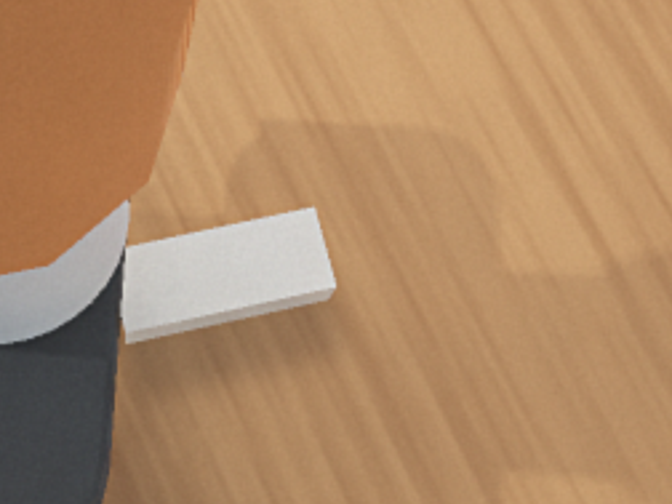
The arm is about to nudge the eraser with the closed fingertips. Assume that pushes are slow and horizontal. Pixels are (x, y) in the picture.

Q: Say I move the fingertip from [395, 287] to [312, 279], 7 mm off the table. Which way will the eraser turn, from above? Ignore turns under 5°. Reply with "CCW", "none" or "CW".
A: none
